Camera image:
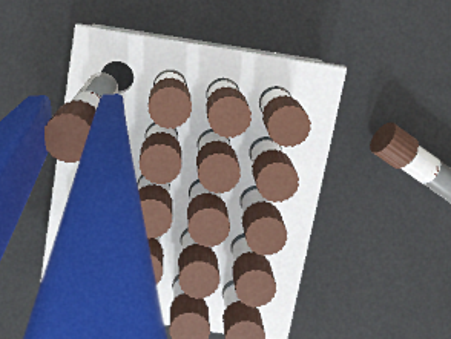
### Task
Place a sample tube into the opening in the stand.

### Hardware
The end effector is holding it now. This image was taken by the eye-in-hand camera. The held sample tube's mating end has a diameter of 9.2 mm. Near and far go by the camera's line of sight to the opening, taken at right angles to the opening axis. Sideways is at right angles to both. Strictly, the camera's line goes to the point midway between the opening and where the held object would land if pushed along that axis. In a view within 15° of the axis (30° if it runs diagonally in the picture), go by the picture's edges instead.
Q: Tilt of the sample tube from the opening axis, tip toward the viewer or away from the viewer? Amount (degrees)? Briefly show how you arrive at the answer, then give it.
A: Tip at (102,87)
30 mm back along its center line: (76,126)
If it were straight, that would be at (87,123)
The difference has a component of 6.7 px away from the viewer
At about 4.16 px/mm, that's 6.7 / 4.16 = 1.6 mm
Its rear end leans asin(1.6 / 30) = 3° that way, so its tip points toward the viewer
Answer: 3° toward

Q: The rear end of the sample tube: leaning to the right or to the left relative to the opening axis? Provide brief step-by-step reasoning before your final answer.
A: Tip at (102,87)
30 mm back along its center line: (76,126)
If it were straight, that would be at (87,123)
The difference has a component of 9.9 px to the left
At about 4.39 px/mm, that's 9.9 / 4.39 = 2.3 mm
Its rear end leans asin(2.3 / 30) = 4° that way, so its tip points to the right
Answer: Left
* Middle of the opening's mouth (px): (117,77)
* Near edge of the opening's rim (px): (122,62)
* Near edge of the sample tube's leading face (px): (107,74)
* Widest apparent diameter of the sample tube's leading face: 30 px
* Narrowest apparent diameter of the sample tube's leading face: 28 px
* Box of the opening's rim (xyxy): [100, 61, 133, 93]
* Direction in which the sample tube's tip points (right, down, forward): [0.10, -0.20, 0.97]
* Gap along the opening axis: 10.7 mm
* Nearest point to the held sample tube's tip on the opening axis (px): (113,87)
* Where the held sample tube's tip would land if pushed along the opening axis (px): (106,77)
